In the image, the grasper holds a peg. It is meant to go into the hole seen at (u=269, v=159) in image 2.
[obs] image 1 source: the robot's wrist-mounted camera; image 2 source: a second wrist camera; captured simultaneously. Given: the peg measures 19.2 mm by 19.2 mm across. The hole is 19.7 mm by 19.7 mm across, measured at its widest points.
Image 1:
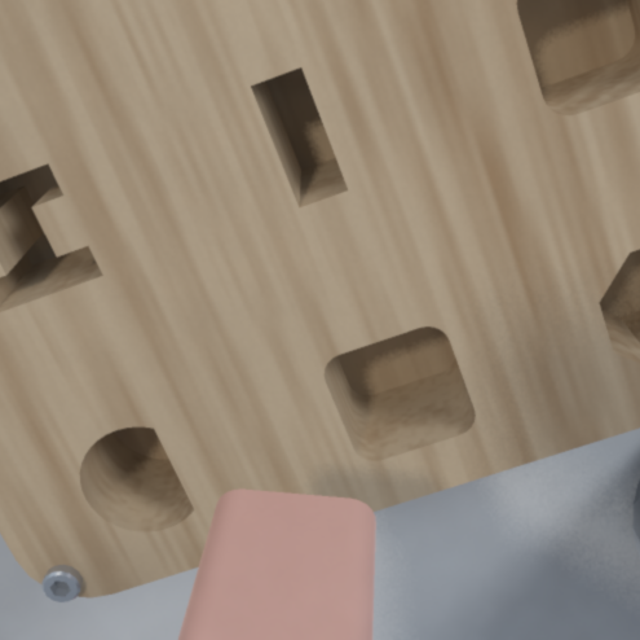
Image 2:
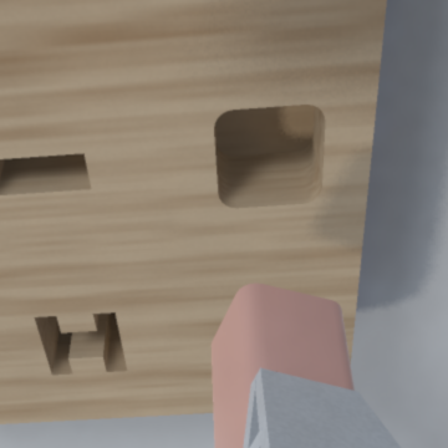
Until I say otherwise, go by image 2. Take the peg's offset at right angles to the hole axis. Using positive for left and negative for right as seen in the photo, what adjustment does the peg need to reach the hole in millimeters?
-2 mm

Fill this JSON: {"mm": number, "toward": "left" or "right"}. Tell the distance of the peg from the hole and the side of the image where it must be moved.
{"mm": 2, "toward": "right"}

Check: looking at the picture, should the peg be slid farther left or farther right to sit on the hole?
Farther right

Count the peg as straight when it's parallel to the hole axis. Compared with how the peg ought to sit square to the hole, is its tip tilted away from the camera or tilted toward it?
Toward it

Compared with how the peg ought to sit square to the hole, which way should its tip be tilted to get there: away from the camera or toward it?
Away from the camera

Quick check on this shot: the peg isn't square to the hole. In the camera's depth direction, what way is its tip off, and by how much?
Toward the camera, 6°

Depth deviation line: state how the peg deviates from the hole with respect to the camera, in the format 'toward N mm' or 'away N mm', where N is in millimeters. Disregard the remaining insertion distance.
away 16 mm

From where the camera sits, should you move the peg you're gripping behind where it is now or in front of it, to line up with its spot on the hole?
In front

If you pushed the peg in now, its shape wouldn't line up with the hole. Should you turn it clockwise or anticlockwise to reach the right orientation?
Turn it anticlockwise.

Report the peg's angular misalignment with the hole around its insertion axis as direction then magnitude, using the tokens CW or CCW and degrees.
CW 22
